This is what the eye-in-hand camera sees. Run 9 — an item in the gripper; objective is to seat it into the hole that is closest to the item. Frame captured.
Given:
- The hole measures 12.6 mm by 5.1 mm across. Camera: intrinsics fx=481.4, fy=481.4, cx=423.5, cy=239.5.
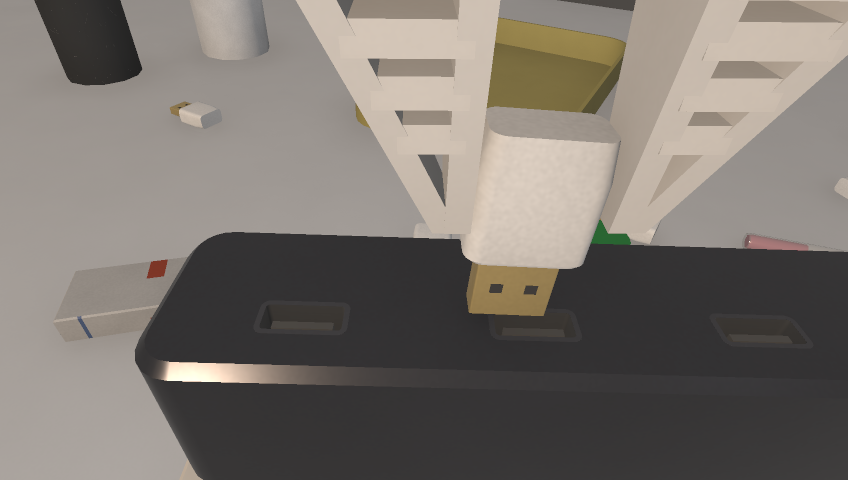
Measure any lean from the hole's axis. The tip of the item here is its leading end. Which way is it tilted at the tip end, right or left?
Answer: left
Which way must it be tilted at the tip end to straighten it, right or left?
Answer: right
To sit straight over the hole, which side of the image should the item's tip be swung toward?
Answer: Right
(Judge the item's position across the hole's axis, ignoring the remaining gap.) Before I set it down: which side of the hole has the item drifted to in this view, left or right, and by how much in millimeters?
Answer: Left, 5 millimeters
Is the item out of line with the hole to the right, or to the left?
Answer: left
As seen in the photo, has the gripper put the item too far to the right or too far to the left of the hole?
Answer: It has put it too far to the left.
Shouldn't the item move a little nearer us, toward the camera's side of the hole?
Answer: Yes
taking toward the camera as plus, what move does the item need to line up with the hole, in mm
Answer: +1 mm
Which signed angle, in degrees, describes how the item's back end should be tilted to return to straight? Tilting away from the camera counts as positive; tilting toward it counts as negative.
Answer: -2°
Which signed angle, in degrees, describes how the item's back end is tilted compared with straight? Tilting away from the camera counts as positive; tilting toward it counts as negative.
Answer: +2°
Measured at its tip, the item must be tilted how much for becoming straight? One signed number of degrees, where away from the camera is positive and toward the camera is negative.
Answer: +2°
